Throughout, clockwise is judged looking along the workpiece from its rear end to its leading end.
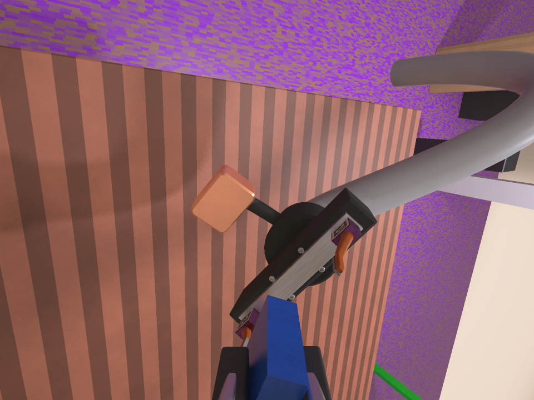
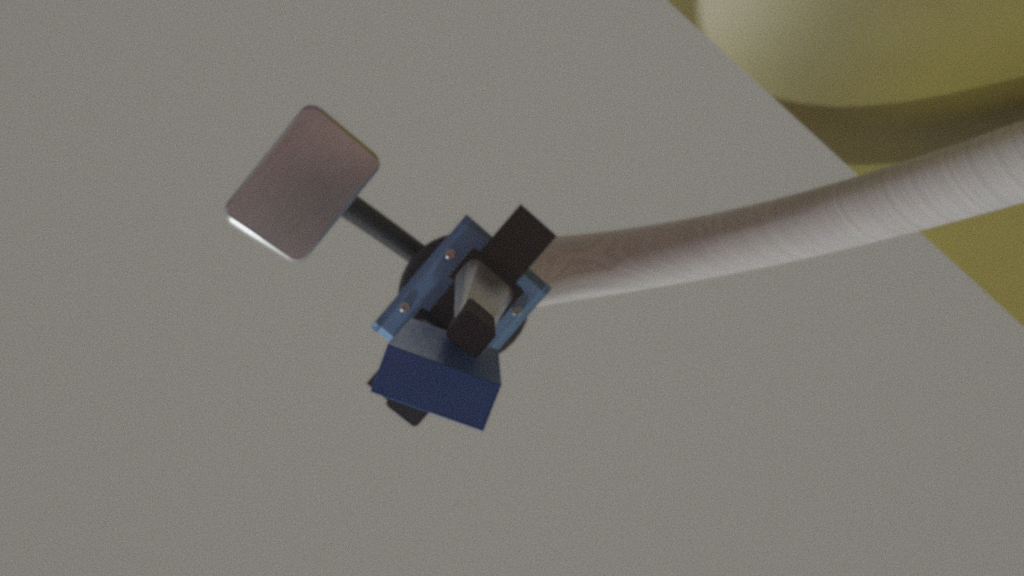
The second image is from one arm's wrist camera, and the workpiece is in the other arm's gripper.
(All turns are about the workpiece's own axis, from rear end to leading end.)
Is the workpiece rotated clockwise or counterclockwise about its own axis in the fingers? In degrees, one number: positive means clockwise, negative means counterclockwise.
+20

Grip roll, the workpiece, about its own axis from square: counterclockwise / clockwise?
Clockwise
